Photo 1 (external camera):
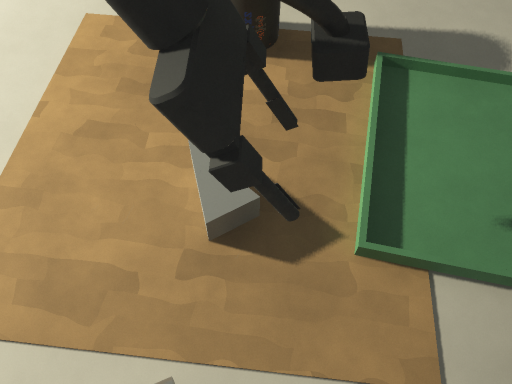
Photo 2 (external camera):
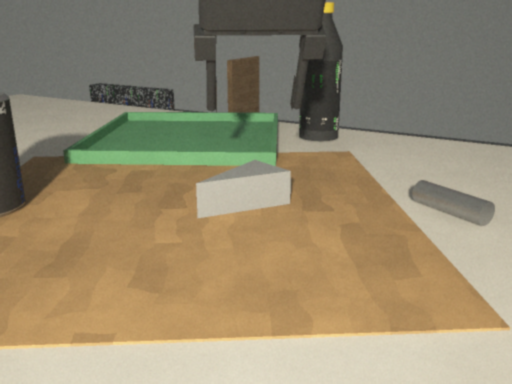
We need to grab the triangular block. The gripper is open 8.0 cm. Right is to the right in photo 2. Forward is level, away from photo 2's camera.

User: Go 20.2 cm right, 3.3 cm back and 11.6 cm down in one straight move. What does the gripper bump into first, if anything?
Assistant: The table
